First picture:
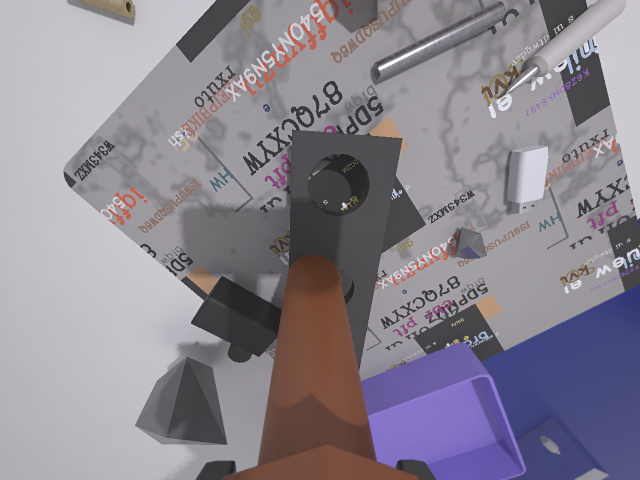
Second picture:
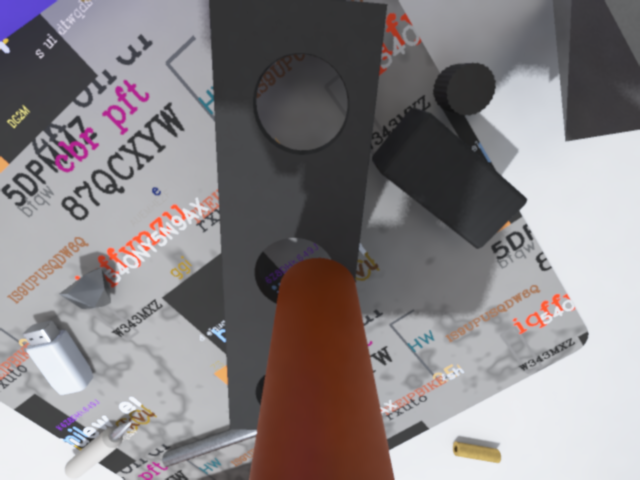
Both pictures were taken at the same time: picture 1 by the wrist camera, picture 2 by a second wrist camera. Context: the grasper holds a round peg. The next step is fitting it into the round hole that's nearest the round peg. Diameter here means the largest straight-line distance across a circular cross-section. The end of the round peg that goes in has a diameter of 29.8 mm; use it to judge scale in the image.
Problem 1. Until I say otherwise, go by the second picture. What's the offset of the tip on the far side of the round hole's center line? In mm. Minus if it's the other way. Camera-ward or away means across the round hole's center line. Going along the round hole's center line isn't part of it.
7.4
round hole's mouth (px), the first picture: [328, 289]
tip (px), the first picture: [313, 278]
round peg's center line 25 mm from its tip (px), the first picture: [314, 306]
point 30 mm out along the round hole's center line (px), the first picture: [332, 326]
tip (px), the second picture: [317, 292]
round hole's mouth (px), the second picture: [294, 274]
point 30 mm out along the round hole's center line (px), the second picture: [290, 323]
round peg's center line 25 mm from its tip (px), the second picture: [318, 333]
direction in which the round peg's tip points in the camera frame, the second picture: [-0.04, -0.40, 0.92]
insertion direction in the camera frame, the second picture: [-0.04, -0.40, 0.92]
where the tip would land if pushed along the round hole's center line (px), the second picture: [317, 291]
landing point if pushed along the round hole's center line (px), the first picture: [313, 278]
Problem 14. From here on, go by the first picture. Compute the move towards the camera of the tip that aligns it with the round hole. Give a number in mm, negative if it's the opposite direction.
-8.4
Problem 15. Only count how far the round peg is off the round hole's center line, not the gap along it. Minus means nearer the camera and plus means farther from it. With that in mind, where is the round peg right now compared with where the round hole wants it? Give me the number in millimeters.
-8.4 mm
